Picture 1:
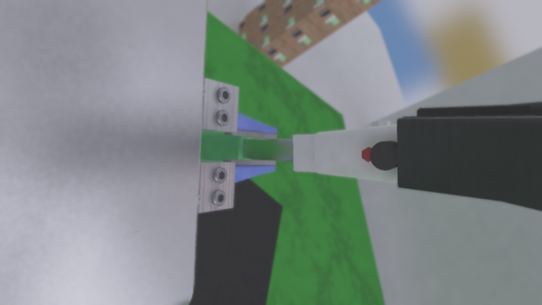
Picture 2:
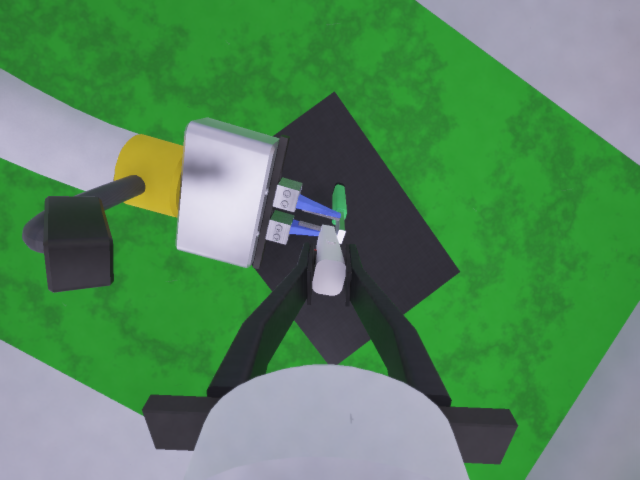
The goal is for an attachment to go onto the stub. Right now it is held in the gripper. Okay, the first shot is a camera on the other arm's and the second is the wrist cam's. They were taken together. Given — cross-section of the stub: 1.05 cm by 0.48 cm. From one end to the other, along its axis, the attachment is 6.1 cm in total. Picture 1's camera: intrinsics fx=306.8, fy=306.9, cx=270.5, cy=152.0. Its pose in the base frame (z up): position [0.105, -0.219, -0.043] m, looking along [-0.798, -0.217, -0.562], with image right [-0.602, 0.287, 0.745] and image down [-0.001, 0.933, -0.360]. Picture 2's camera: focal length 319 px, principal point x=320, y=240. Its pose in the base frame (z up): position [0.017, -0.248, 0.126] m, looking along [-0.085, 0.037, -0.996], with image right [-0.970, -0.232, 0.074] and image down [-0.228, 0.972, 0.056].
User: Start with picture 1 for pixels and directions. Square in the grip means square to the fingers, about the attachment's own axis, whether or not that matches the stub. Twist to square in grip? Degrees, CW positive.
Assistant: -9.7°
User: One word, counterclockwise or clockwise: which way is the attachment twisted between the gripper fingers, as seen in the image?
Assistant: clockwise
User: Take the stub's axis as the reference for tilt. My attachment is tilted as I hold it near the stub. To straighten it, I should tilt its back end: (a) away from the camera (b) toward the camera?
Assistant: b
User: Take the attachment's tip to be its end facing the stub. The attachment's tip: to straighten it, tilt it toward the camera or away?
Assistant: Away, by 2.3°.
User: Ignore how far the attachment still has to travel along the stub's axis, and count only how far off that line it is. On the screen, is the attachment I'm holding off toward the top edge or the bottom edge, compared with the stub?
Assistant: bottom
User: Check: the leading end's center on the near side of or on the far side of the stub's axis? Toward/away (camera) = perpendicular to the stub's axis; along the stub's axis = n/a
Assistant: near side
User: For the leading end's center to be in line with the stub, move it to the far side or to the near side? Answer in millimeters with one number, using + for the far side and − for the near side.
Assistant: 10.5
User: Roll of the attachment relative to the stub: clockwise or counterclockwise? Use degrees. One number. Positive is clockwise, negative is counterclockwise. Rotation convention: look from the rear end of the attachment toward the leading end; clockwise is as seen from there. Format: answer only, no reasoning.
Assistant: -4.6
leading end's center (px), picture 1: x=298, y=152
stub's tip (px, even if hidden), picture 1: x=308, y=151
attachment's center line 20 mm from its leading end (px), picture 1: x=343, y=152
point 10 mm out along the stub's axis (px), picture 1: x=328, y=152
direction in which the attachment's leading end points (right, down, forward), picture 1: [-0.81, -0.01, 0.58]
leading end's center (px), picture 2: x=326, y=234
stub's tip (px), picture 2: x=340, y=236
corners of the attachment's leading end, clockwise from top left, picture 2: x=322, y=224, x=334, y=226, x=330, y=245, x=318, y=242
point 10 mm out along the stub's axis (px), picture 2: x=340, y=242
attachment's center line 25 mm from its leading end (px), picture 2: x=327, y=249
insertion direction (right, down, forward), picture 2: [0.04, -0.43, 0.90]
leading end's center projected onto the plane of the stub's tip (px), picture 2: x=326, y=234
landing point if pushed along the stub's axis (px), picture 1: x=295, y=152
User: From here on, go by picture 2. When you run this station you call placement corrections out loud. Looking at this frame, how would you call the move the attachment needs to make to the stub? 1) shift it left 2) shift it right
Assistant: 2
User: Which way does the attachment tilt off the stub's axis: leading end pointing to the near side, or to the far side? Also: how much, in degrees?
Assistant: 1.4° to the far side
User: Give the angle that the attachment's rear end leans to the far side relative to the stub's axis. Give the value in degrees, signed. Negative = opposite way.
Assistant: -1.4
